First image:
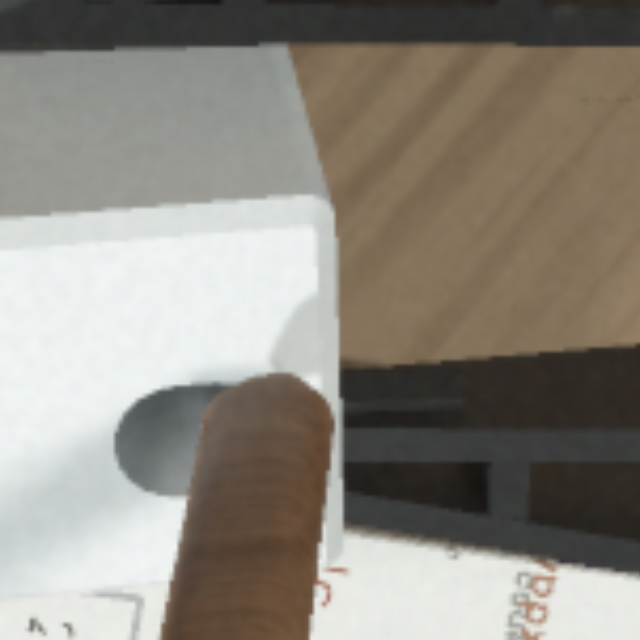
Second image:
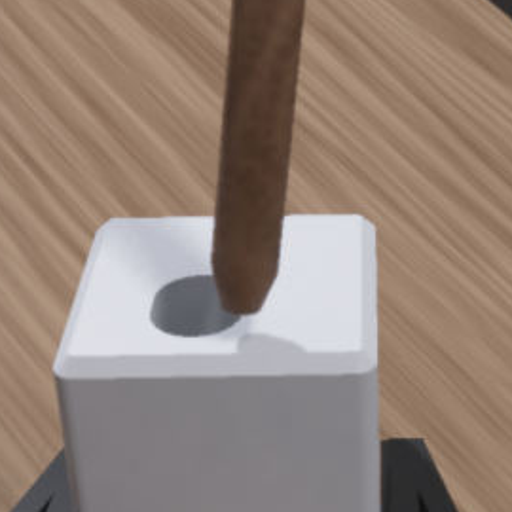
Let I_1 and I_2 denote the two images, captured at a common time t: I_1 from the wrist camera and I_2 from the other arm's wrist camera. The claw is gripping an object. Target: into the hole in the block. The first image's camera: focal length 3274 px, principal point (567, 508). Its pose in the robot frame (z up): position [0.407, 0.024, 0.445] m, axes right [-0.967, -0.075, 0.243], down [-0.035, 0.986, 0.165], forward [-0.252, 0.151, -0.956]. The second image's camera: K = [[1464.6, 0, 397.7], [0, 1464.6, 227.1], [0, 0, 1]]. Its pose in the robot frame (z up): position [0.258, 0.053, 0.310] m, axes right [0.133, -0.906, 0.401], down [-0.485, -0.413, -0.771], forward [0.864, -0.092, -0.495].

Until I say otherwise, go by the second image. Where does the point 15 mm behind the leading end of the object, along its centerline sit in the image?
(254, 151)

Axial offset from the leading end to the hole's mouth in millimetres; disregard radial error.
3.1 mm

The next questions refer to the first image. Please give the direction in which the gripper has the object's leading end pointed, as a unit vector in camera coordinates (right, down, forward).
[-0.01, -0.45, 0.89]

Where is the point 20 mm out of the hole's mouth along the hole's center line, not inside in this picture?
(230, 610)

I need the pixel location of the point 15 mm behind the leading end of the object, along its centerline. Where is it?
(256, 500)

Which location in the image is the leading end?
(272, 399)

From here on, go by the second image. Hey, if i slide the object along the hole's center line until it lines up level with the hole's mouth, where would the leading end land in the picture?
(242, 331)

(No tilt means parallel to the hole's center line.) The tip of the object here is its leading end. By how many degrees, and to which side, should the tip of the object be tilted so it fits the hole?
8.5° to the right

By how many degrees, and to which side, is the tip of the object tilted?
8.5° to the left

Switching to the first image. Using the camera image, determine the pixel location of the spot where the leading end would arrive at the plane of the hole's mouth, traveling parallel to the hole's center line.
(267, 375)

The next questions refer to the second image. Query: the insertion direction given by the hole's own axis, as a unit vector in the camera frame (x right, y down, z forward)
[0.01, 0.87, 0.49]

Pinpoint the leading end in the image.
(240, 304)

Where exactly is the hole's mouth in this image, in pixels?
(198, 305)

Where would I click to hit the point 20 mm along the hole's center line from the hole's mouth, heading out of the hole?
(182, 119)

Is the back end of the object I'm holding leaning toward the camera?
No.

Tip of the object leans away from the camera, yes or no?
No

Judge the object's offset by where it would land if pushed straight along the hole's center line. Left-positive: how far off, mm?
-4.1 mm

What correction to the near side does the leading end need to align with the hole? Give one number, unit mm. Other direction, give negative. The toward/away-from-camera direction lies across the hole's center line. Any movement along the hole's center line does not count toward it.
-5.4

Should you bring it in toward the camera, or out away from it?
Out away from it

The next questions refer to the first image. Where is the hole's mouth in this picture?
(198, 440)

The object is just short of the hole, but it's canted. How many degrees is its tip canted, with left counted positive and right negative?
-9.3°

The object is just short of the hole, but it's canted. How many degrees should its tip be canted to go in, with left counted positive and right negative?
+9.3°
